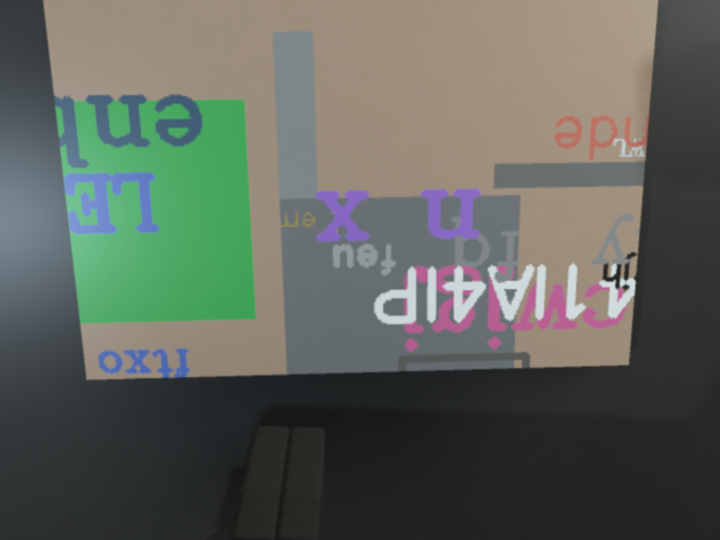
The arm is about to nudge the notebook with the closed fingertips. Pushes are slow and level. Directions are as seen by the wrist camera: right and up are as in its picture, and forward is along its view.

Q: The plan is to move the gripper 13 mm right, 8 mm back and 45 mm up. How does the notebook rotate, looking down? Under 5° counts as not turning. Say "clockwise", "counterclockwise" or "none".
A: none

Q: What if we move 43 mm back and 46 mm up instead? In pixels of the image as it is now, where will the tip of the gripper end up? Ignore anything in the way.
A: [256, 269]

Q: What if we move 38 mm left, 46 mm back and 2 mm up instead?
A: [18, 536]

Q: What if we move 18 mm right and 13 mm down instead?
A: [362, 500]

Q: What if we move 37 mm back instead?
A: [262, 523]
